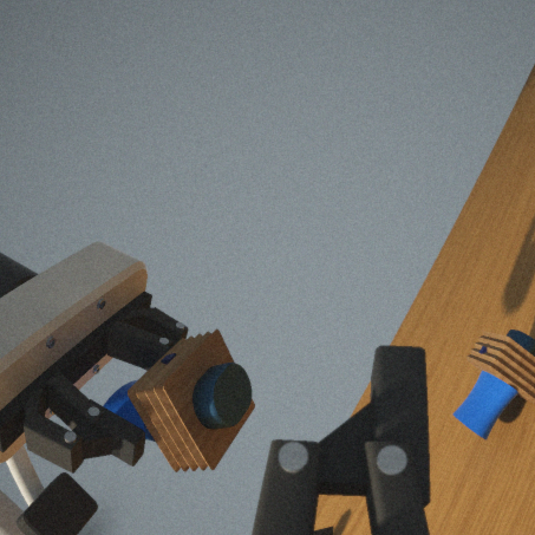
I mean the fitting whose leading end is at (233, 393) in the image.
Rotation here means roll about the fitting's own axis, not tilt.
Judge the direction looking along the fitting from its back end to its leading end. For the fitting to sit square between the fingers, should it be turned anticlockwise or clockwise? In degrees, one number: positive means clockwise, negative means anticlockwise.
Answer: 2
